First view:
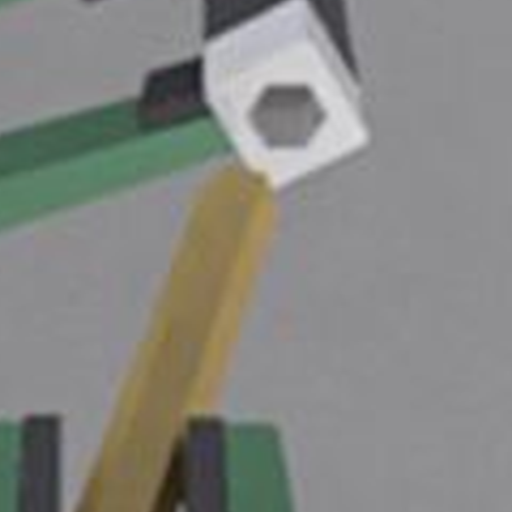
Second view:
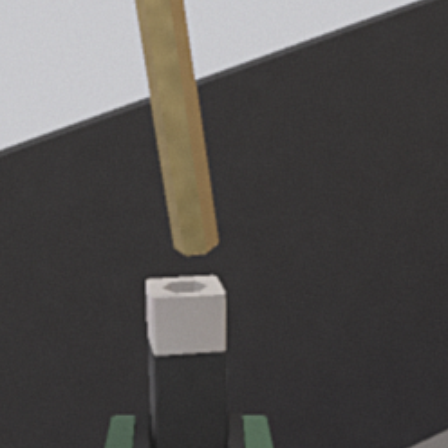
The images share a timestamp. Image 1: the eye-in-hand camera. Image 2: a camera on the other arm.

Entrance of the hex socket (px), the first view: (286, 116)
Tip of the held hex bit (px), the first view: (241, 196)
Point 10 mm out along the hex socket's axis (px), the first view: (292, 173)
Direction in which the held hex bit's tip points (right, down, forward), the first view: [0.17, -0.39, 0.90]
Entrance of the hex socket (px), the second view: (185, 286)
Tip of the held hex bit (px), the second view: (196, 247)
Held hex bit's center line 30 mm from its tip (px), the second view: (164, 31)
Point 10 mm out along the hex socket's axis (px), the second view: (183, 218)
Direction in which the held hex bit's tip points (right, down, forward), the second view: [0.14, 0.89, 0.42]
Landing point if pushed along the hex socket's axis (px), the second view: (197, 296)
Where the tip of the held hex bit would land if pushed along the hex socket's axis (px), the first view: (238, 155)
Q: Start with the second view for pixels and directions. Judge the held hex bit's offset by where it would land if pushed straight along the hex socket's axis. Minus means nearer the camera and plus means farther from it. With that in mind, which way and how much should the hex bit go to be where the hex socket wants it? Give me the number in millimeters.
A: +4.8 mm
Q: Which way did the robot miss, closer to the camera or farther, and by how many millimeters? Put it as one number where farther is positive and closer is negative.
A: -4.8 mm
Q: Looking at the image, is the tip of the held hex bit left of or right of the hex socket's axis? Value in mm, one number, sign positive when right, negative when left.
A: 1.8
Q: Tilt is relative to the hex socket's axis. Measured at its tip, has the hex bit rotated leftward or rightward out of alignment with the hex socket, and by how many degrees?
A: Rightward, 6.9°
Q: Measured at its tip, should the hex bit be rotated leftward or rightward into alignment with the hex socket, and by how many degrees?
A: Leftward, 6.9°
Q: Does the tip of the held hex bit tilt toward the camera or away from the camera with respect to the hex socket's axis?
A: Away
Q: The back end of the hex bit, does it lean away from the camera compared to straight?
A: No
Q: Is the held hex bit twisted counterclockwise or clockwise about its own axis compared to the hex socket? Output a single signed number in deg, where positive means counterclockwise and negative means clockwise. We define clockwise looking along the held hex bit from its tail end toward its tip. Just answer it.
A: -10.9
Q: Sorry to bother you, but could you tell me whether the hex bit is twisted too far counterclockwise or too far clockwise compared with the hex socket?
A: Clockwise
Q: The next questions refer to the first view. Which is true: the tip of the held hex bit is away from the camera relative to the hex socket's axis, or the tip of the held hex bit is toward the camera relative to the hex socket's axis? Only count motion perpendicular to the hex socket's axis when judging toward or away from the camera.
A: Away
